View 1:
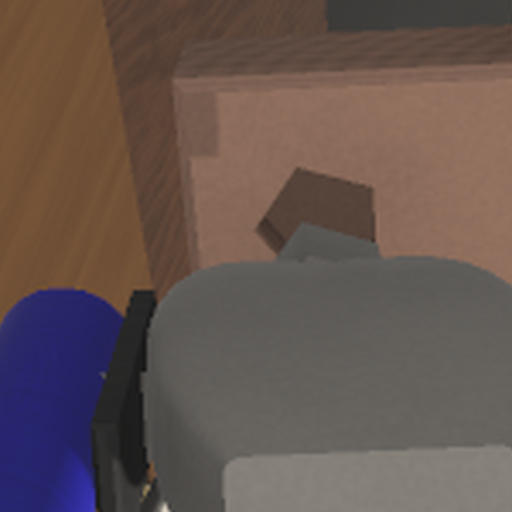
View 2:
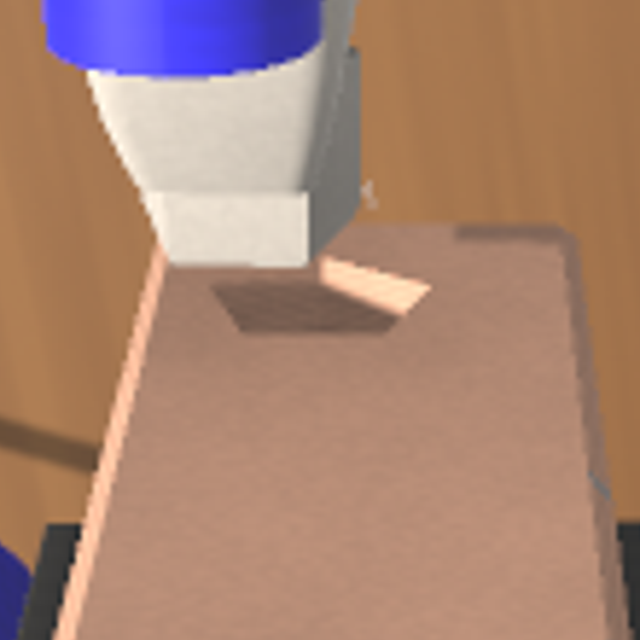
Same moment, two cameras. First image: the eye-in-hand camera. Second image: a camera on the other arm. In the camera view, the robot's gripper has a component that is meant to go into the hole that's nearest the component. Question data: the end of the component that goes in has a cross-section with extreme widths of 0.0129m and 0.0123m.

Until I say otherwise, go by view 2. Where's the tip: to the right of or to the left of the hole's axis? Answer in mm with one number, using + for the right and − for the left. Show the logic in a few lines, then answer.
Tip at [247, 226], hole at [317, 298]
Gap along the axis ≈ 4.4 mm
Pushed straight in, it lands at [249, 298]
Its miss has a component of 68.0 px to the left
Scale that way ≈ 17.02 px/mm
Offset = 68.0 / 17.02 = 4.0 mm
Answer: -4.0
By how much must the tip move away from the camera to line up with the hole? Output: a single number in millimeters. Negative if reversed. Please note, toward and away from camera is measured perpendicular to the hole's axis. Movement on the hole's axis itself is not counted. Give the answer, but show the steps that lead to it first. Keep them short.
View 2: tip at [247, 226], hole at [317, 298]
View 1: tip at [322, 279], hole at [320, 227]
Let g be the gap along the axis, d the offset away from view 2's camera, and s the offset to the right in view 2
s ≈ -4.0 mm
In view 2 it looks 4.2 mm out along the axis: 0.93 g + 0.36 d = 4.2
In view 1 it looks 0.4 mm across the axis (right is positive): -0.99 d - 0.15 s = 0.4
Solving: g = 4.4 mm, d = 0.2 mm
Answer: -0.2
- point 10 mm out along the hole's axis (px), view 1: [319, 262]
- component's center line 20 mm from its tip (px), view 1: [340, 360]
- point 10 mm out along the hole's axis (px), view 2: [315, 132]
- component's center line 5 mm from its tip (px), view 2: [245, 145]
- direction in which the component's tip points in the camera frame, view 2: [0.00, 0.82, 0.57]
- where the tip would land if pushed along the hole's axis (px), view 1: [323, 263]
